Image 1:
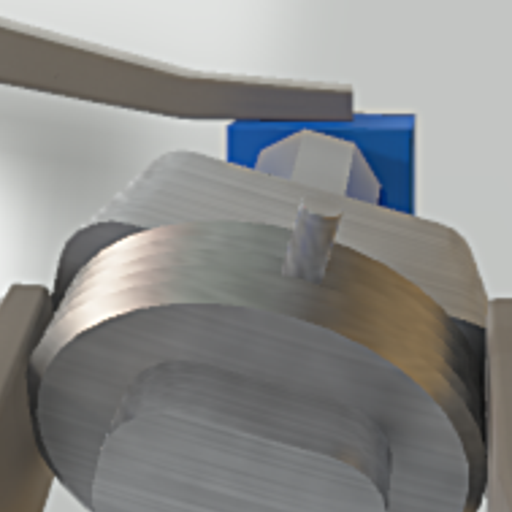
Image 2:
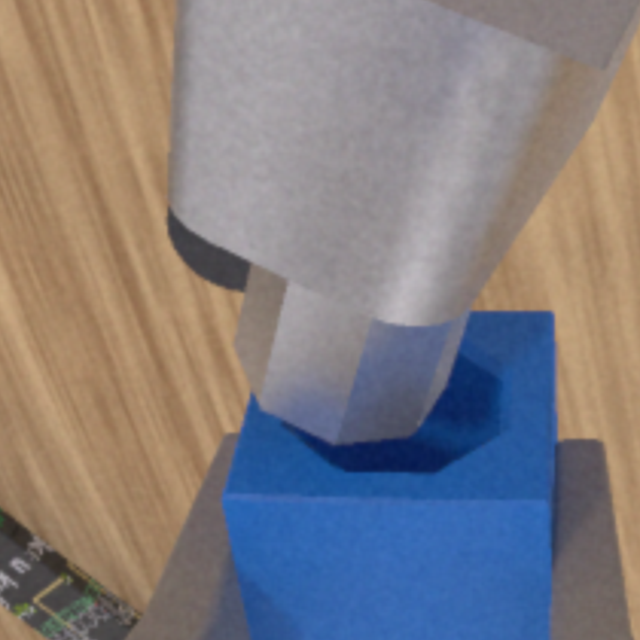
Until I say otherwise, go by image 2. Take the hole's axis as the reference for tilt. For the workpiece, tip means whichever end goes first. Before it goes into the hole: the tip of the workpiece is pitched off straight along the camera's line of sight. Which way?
Away from the lens
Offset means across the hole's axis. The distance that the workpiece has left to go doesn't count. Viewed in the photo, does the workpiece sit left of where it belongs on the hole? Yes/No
Yes
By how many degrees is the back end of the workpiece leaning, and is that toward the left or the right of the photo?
17°, toward the right.
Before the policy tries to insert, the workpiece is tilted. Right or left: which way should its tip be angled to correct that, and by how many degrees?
Right, 17 degrees
